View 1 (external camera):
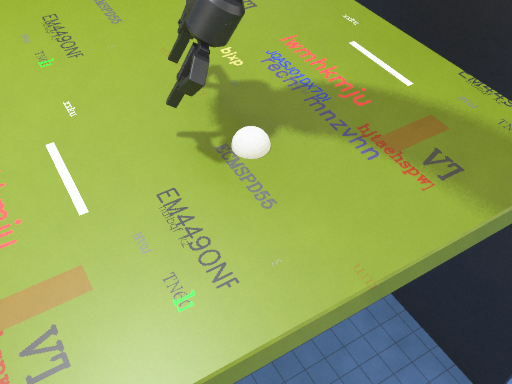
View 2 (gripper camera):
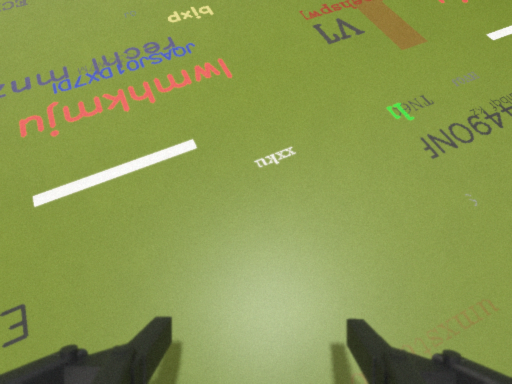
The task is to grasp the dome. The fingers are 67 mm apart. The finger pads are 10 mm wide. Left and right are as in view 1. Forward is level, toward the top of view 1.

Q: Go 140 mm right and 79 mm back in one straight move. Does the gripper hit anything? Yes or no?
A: No
